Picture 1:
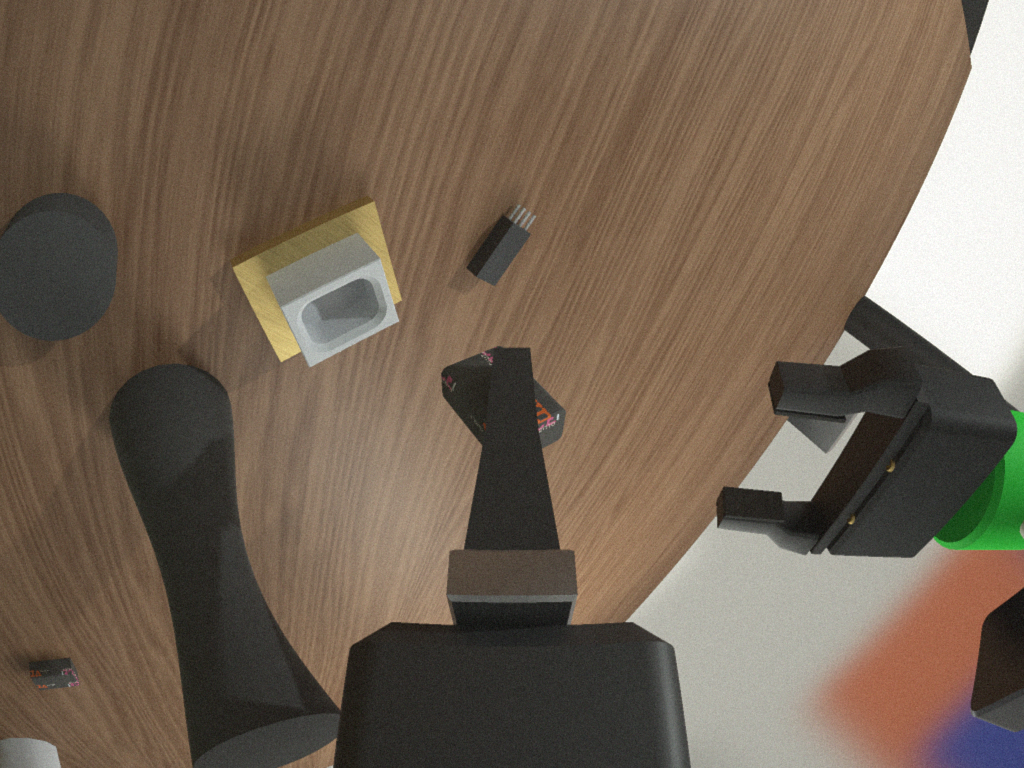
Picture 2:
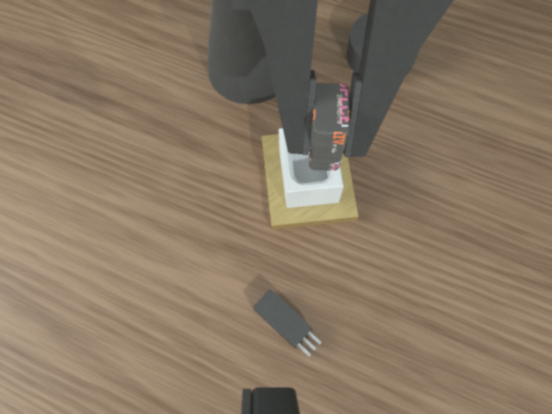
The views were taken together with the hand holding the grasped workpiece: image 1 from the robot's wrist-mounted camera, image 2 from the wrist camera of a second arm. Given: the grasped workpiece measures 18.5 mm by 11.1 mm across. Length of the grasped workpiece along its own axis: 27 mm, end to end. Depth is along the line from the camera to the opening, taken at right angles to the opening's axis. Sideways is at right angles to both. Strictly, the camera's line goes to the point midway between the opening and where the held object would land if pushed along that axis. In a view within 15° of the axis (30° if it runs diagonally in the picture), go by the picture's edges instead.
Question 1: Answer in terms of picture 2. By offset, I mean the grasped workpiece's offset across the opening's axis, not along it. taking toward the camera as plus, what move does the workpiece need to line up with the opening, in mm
-19 mm
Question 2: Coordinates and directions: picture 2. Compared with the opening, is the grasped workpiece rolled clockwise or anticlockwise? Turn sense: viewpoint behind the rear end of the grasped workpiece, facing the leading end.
Clockwise
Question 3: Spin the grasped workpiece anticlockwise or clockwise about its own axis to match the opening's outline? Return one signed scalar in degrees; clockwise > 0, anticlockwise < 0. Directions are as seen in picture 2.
-9
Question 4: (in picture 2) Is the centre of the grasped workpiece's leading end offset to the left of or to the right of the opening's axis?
Right
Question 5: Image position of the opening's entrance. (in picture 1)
(343, 315)
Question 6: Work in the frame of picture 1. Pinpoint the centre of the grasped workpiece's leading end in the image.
(472, 371)
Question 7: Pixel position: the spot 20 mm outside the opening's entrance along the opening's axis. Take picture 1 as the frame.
(366, 350)
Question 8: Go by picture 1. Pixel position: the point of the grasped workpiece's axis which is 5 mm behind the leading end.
(482, 382)
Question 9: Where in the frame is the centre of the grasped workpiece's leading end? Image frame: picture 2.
(324, 148)
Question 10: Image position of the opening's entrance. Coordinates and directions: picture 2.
(310, 156)
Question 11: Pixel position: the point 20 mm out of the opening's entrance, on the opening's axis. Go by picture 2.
(312, 135)
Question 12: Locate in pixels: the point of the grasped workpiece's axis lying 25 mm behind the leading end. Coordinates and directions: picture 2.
(330, 111)
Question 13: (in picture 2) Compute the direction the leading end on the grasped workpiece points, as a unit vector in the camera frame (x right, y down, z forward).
[0.02, 0.36, 0.93]
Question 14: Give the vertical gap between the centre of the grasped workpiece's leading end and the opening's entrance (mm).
46 mm
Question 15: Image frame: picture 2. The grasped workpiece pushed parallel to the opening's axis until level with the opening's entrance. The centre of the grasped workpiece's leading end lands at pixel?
(316, 195)
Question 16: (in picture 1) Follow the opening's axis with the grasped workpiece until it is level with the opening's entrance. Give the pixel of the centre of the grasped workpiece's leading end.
(399, 287)
